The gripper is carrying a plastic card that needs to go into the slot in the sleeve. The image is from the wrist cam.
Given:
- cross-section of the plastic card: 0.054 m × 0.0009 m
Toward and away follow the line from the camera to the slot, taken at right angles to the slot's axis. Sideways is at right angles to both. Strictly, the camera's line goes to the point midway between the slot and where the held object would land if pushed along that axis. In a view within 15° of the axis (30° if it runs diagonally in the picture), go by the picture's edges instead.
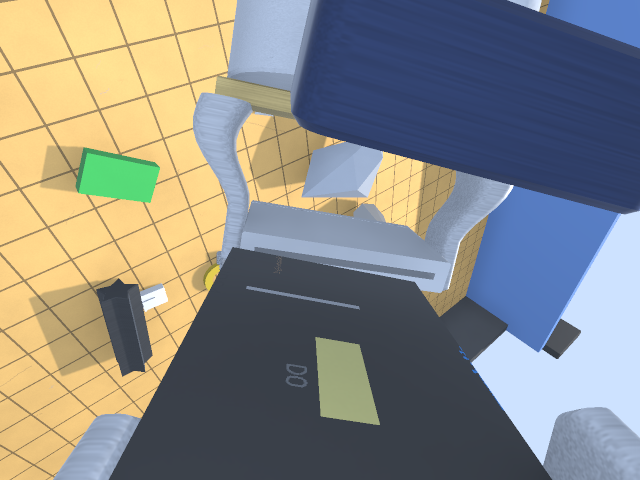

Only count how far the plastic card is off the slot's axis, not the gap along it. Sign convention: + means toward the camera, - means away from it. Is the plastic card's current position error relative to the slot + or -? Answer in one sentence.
The error is +.
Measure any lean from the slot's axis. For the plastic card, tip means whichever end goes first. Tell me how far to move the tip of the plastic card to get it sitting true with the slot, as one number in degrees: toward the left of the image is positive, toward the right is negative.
3°
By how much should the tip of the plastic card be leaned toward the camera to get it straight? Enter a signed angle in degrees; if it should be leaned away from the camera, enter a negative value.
2°
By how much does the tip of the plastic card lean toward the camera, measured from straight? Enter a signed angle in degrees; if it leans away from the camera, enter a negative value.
-2°
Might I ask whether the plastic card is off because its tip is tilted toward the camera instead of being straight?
No
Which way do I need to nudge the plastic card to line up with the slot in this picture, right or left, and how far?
Right, 6.3 mm
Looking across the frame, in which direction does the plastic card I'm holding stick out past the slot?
To the left.
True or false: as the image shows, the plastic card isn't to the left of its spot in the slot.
False
